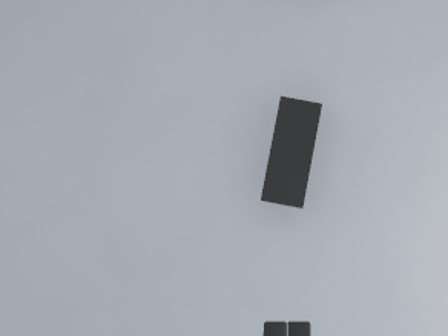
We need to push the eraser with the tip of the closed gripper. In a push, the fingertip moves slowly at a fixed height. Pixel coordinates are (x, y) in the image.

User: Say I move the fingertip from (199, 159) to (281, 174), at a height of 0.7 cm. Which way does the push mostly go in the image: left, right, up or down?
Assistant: right

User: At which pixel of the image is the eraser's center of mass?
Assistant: (291, 152)

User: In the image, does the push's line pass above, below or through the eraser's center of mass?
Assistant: Below it

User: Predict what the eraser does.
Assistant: It slides, and turns counterclockwise by about 25° (seen from above).
